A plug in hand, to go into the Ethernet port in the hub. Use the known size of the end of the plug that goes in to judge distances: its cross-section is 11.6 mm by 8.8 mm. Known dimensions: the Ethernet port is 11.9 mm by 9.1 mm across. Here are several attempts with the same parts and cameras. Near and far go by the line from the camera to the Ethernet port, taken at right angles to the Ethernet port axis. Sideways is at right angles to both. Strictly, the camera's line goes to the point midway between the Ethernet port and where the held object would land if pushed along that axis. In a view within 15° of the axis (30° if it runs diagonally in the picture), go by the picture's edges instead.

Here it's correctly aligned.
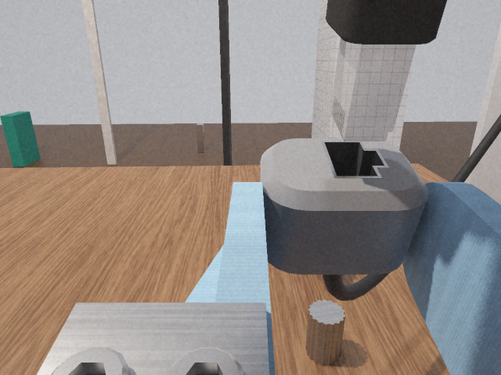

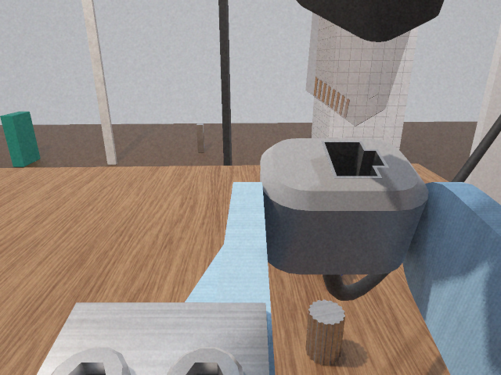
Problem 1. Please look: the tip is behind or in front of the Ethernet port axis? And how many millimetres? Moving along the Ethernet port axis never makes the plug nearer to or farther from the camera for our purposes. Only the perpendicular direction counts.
Behind, 0.1 mm

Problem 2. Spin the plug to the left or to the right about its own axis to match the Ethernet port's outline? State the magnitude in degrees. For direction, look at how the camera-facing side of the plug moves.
Left, 34°

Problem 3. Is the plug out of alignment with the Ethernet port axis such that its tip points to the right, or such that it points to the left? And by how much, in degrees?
Left, 2°

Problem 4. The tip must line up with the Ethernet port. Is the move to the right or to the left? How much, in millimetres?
Right, 2.6 mm

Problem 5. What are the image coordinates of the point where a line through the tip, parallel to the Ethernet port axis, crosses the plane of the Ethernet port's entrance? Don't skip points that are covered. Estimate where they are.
(334, 155)

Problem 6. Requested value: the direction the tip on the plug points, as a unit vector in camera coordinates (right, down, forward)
[0.05, 0.61, 0.79]

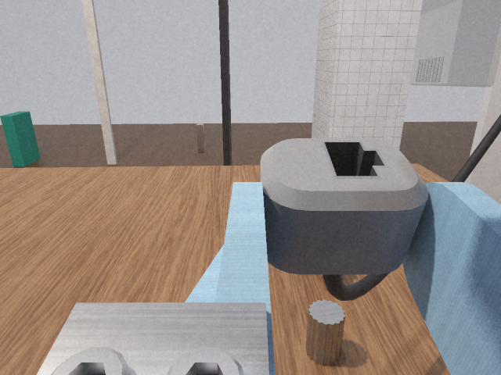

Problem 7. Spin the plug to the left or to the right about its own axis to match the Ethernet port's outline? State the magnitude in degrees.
0°

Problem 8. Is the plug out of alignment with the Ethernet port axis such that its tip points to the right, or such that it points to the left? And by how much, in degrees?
Right, 6°

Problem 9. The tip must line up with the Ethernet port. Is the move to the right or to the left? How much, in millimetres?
Left, 12.0 mm

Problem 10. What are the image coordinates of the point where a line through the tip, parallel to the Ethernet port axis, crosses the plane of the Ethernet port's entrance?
(421, 160)

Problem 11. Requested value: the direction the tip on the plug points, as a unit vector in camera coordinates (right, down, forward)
[-0.03, 0.95, 0.30]

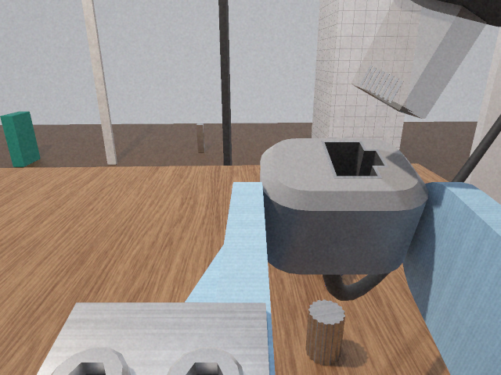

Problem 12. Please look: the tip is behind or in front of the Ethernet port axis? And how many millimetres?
Behind, 1.9 mm

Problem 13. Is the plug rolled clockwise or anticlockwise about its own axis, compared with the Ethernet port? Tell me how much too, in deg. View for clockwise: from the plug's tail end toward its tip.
Anticlockwise, 24°

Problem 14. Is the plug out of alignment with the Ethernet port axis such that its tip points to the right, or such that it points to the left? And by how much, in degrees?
Left, 17°

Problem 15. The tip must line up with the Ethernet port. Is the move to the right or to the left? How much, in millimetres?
Left, 3.9 mm

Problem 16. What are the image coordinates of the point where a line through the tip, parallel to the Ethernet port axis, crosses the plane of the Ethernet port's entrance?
(372, 156)

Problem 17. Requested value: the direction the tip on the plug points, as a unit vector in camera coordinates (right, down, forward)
[-0.36, 0.82, 0.45]

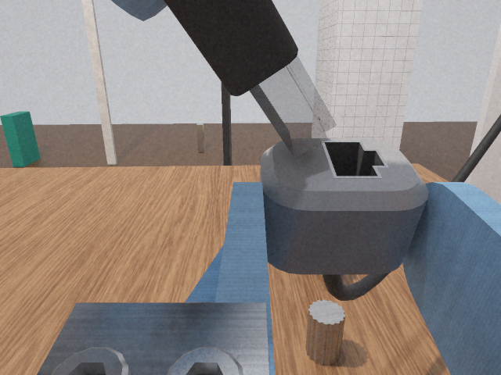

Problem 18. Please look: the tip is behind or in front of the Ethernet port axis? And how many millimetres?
Behind, 1.9 mm

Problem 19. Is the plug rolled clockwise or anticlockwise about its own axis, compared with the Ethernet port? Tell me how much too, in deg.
0°

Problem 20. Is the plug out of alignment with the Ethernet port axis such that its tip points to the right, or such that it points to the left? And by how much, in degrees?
Right, 33°

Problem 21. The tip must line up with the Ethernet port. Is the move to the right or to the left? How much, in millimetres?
Right, 7.9 mm

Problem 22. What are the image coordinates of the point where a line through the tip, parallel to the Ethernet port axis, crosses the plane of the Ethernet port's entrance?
(306, 147)

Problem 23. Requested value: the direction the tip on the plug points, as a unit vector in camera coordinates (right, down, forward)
[0.56, 0.70, 0.45]

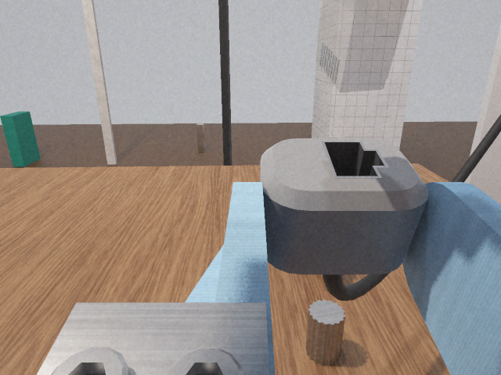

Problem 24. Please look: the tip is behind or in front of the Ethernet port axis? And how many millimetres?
In front, 1.0 mm

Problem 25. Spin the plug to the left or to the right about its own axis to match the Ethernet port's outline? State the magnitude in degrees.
Left, 9°

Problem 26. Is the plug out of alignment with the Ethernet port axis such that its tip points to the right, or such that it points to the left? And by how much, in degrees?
Left, 2°

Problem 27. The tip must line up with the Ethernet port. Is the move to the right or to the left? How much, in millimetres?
Right, 2.8 mm

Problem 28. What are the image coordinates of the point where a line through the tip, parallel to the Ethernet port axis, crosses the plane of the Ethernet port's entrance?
(332, 158)

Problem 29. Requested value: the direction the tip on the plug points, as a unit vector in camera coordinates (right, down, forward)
[0.00, 0.75, 0.66]

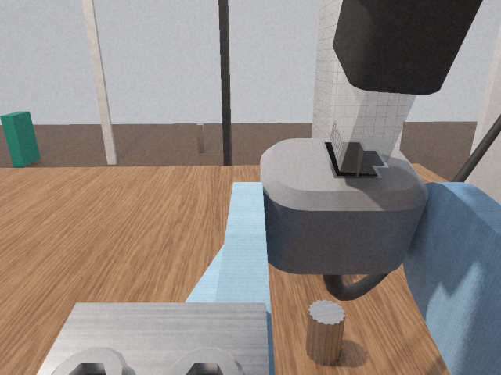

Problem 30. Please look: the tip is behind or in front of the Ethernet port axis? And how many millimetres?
In front, 2.0 mm

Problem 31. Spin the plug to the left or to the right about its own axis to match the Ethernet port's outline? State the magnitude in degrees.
0°

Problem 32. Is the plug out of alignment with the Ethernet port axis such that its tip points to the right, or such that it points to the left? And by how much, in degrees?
Left, 6°

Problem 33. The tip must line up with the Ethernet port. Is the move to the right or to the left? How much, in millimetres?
Left, 0.3 mm

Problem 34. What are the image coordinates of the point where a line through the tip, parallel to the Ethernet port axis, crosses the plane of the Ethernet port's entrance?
(349, 163)

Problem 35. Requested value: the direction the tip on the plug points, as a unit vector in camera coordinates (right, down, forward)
[-0.07, 0.74, 0.67]

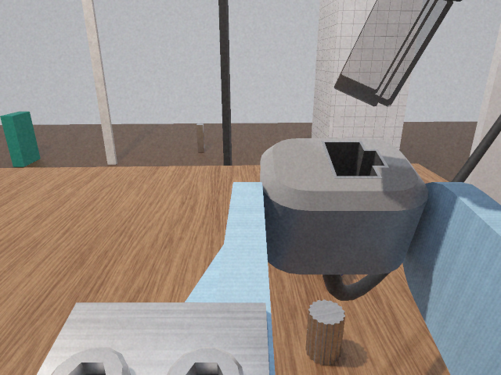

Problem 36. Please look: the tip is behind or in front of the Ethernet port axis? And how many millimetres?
In front, 1.2 mm

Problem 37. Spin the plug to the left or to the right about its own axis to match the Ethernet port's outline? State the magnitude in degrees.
Right, 20°

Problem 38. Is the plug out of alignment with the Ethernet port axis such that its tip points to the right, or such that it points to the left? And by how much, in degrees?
Left, 18°

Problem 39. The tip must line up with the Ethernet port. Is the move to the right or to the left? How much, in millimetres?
Right, 0.9 mm

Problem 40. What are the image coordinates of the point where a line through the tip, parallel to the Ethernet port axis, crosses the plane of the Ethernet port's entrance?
(343, 160)

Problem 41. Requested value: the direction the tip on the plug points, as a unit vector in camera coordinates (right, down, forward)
[-0.32, 0.77, 0.55]
